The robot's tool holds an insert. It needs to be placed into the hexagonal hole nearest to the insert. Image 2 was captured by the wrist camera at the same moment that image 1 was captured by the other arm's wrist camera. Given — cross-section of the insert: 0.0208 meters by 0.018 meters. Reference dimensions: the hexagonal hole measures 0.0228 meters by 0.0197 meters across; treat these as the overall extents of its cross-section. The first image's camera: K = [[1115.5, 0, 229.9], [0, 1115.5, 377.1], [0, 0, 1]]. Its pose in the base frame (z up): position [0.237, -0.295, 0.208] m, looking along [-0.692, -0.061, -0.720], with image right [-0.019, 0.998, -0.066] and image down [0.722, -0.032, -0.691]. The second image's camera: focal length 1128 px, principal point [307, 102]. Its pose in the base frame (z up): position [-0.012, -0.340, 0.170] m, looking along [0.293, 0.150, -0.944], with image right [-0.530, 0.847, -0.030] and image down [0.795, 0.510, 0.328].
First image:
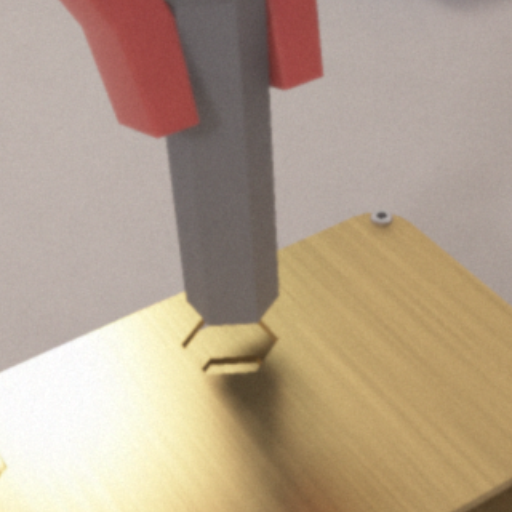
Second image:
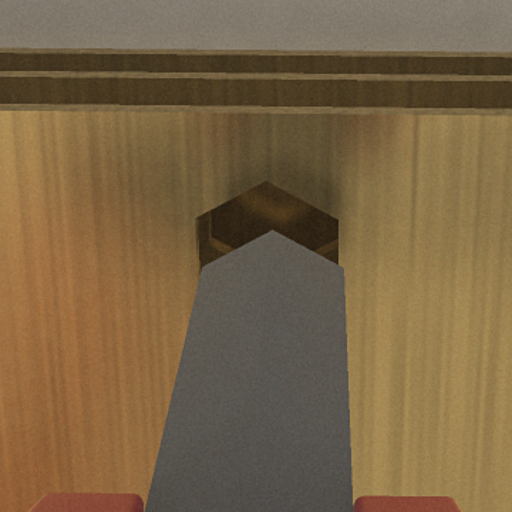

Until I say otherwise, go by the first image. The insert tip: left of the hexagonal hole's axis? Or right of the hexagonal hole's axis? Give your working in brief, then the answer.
Leading end at [232, 298], hexagonal hole at [229, 341]
Gap along the axis ≈ 12.9 mm
Pushed straight in, it lands at [236, 339]
Its miss has a component of 6.8 px right
Scale that way ≈ 4.35 px/mm
Offset = 6.8 / 4.35 = 1.6 mm
So: right
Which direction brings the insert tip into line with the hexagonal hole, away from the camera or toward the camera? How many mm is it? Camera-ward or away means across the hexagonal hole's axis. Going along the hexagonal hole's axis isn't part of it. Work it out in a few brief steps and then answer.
The first image: leading end at [232, 298], hexagonal hole at [229, 341]
The second image: leading end at [273, 304], hexagonal hole at [267, 256]
Let g be the gap along the axis, d the offset away from the first image's camera, and s the offset to the right in the first image
s ≈ 1.6 mm
In the first image it looks 9.5 mm out along the axis: 0.72 g + 0.7 d = 9.5
In the second image it looks 6.0 mm out along the axis: 0.46 g - 0.84 d + 0.3 s = 6.0
Solving: g = 12.8 mm, d = 0.4 mm
So: toward, 0.4 mm
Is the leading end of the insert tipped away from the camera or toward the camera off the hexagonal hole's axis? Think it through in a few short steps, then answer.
Leading end at [232, 298]
50 mm back along its center line: [215, 97]
If it were straight, that would be at [215, 102]
The difference has a component of 4.7 px away from the camera
At about 2.88 px/mm, that's 4.7 / 2.88 = 1.6 mm
Its rear end leans asin(1.6 / 50) = 2° that way, so its leading end points toward the camera
So: toward
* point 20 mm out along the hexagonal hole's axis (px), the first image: [223, 276]
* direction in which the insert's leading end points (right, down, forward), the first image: [0.07, 0.71, 0.70]
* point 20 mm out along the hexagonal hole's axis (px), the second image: [256, 331]
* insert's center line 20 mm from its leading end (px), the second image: [265, 389]
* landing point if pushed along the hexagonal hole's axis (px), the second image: [278, 258]
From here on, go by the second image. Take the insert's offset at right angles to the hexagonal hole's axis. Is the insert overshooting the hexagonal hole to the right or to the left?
right
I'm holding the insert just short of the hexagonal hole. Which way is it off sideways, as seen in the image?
Right.
